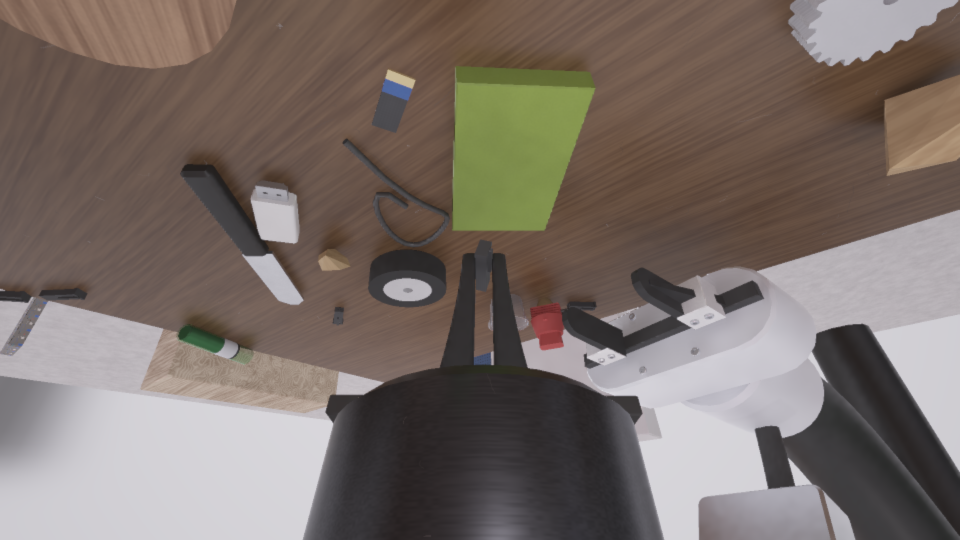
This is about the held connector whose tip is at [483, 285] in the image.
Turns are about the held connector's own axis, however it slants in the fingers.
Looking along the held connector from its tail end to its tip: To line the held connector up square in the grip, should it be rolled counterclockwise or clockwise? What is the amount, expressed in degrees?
15° counterclockwise
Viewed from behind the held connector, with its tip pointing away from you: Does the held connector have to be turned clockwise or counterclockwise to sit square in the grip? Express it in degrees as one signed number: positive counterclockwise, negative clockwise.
+15
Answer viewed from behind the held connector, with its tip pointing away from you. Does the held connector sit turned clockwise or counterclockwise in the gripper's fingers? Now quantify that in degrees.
15° clockwise
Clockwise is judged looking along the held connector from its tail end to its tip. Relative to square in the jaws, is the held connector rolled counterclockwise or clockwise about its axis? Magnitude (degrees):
15° clockwise
